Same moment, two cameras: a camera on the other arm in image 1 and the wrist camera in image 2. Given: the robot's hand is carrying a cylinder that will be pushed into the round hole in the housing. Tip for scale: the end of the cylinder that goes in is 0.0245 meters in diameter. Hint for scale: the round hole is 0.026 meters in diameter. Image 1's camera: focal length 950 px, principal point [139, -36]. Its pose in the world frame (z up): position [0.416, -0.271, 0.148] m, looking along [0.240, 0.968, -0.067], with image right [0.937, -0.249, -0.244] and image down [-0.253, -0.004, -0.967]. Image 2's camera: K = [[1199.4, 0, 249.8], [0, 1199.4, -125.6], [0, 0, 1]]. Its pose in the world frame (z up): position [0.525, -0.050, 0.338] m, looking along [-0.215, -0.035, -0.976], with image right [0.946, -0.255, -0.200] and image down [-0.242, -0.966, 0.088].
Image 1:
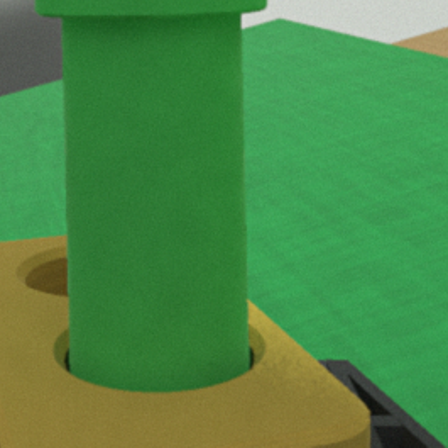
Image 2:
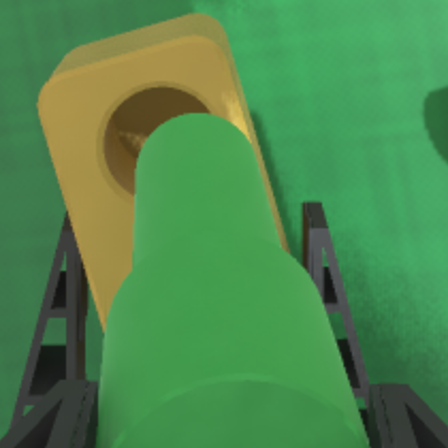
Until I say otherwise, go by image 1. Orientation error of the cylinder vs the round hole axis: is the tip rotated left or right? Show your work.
Tip at [146, 137]
10 mm back along its center line: [148, 80]
If it were straight, that would be at [144, 79]
The difference has a component of 3.5 px right
At about 5.83 px/mm, that's 3.5 / 5.83 = 0.6 mm
Its tail end leans asin(0.6 / 10) = 3° that way, so its tip points left
Final answer: Left

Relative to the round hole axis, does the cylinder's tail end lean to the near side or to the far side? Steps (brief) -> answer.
If it were straight, the cylinder would be seen about 79° from end-on
It's seen about 76° from end-on
Its tail end leans 79 - 76 = 3° to the near side, so its tip points to the far side
Final answer: Near side

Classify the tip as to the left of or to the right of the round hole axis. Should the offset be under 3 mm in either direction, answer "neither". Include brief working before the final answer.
Tip at [146, 137], round hole at [101, 267]
Gap along the axis ≈ 21.8 mm
Pushed straight in, it lands at [149, 264]
Its miss has a component of 48.0 px right
Scale that way ≈ 5.83 px/mm
Offset = 48.0 / 5.83 = 8.2 mm
Final answer: Right

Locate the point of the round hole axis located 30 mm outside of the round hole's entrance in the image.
[96, 91]

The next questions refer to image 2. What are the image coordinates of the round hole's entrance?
[161, 146]

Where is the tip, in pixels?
[196, 169]

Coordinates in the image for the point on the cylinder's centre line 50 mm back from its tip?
[208, 269]

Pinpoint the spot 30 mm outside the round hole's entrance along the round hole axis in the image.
[153, 186]

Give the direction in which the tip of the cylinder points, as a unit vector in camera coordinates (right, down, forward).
[-0.08, -0.08, 0.99]

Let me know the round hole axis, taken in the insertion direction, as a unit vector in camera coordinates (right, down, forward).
[-0.02, -0.03, 1.00]

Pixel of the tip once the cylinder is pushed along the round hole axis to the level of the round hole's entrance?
[198, 142]

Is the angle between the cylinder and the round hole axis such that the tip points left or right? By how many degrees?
Left, 3 deg

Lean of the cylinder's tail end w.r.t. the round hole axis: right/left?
Right
